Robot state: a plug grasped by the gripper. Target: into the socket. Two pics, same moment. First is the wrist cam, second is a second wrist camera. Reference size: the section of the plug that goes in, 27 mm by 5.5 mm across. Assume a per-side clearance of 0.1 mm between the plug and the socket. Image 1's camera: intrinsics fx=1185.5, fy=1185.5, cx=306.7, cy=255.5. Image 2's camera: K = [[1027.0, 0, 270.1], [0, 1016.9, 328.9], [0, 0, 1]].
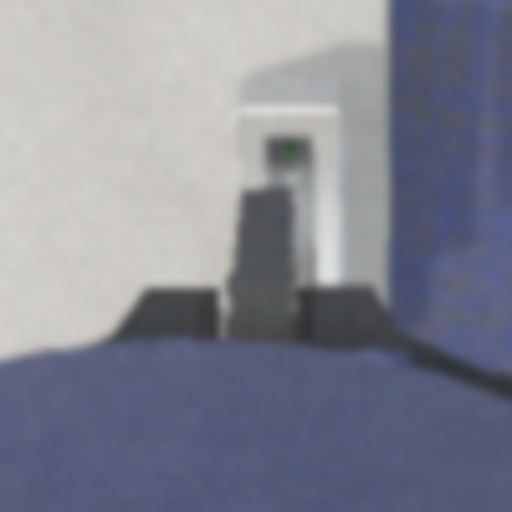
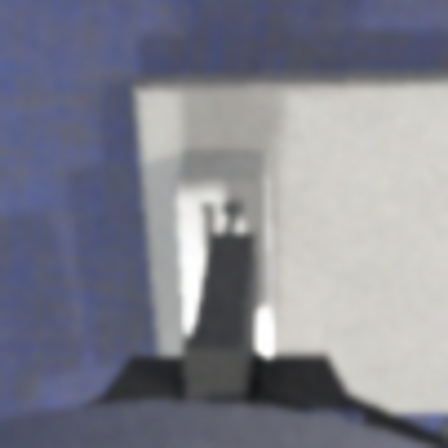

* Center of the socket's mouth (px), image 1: (292, 239)
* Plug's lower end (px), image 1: (270, 298)
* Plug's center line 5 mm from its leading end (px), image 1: (270, 318)
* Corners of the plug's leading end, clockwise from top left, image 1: (240, 187), (291, 186), (298, 400), (252, 402)
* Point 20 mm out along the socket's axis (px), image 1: (286, 328)
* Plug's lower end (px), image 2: (237, 323)
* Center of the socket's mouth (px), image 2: (226, 292)
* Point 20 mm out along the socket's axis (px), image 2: (217, 366)
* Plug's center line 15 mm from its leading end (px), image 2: (228, 395)
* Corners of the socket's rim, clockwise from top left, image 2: (199, 201), (243, 200), (251, 375), (211, 376)
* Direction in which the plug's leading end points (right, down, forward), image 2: [0.04, -0.56, 0.83]
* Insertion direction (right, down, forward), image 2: [0.02, -0.49, 0.87]
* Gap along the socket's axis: 11.6 mm
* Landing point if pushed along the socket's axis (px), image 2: (241, 283)
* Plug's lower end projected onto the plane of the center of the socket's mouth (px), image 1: (275, 249)

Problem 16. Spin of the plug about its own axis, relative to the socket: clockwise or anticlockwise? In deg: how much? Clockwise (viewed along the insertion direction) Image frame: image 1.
0.0°

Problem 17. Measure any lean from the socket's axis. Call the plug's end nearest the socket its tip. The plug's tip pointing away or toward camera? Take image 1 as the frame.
away

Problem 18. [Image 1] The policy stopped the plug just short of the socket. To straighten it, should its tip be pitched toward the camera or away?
Its tip should be pitched toward the camera.
